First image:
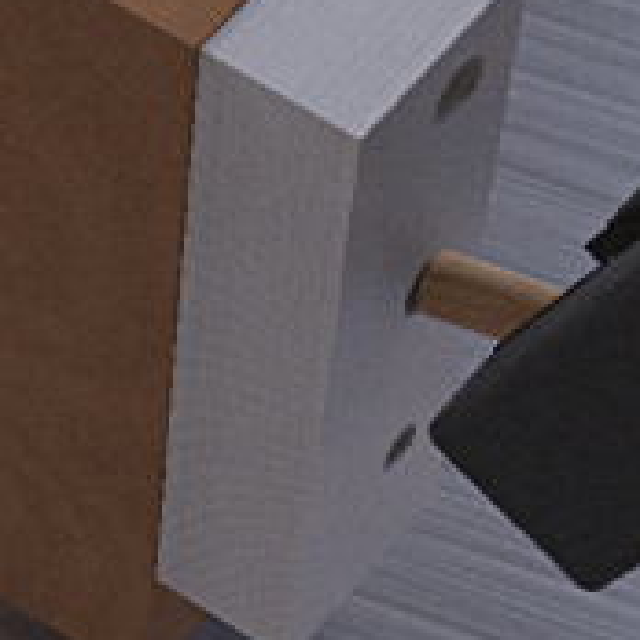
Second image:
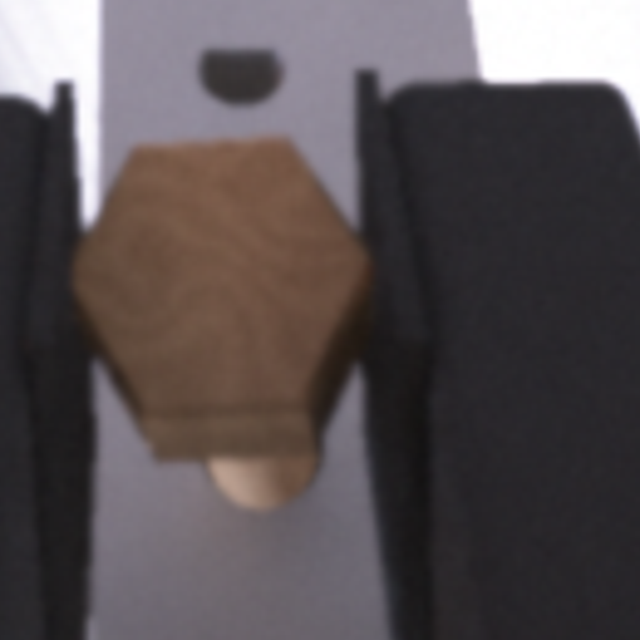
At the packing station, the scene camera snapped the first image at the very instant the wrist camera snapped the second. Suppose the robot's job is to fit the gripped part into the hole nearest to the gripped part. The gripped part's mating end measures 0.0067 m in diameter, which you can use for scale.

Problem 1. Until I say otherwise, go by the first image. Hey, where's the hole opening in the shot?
(426, 282)

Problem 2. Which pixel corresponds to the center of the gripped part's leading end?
(434, 282)

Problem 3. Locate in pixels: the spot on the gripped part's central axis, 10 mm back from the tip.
(525, 313)

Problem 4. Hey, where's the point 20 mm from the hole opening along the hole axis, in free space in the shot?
(600, 382)

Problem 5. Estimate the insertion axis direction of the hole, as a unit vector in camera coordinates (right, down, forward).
[-0.79, -0.51, 0.33]

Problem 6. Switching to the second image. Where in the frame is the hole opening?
(261, 444)

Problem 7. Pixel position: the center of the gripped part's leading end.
(261, 449)

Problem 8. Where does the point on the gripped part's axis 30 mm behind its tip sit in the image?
(217, 276)

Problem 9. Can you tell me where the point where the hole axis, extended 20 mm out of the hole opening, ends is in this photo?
(257, 268)

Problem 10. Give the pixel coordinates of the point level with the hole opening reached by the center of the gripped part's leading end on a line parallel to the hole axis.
(262, 456)

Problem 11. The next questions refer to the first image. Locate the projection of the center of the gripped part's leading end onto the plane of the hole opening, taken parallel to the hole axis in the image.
(427, 277)

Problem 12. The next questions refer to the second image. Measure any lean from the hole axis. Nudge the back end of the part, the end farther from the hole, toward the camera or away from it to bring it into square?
Away from it

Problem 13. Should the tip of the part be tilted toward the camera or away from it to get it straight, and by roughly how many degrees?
Toward the camera, 11°

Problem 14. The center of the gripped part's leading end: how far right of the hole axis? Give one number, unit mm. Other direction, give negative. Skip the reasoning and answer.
0.0

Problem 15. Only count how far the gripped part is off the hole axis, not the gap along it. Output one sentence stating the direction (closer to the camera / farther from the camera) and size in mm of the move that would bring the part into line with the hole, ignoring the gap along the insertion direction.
Move it 0.8 mm farther from the camera.

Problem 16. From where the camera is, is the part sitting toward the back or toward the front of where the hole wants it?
front

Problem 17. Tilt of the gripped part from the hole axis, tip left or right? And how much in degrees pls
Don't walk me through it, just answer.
right, 4 deg

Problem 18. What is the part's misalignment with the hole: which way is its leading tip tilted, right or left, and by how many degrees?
Right, 4 degrees

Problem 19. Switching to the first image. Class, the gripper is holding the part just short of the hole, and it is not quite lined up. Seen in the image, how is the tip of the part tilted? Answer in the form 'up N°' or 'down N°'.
down 10°

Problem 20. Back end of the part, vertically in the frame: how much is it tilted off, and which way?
10°, up
